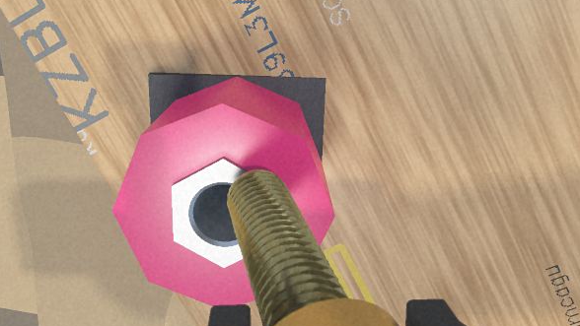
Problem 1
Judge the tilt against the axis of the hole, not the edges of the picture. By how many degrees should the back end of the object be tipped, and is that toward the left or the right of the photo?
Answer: 13.4°, toward the left.

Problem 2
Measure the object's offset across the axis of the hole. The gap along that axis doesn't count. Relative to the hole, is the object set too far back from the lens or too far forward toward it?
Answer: Too far forward toward the lens, 11 mm.

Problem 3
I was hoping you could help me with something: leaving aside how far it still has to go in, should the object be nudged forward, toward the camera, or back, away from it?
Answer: back

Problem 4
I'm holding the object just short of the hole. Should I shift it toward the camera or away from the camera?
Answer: I should shift it away from the camera.

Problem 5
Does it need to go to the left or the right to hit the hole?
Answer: left

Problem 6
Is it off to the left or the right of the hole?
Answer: right

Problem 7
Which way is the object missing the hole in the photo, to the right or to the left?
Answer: It's missing it to the right.

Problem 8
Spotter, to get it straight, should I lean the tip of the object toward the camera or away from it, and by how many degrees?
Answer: Away from the camera, 1.9°

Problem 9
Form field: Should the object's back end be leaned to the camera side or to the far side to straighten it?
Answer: The back end should be leaned 1.9° to the camera side.
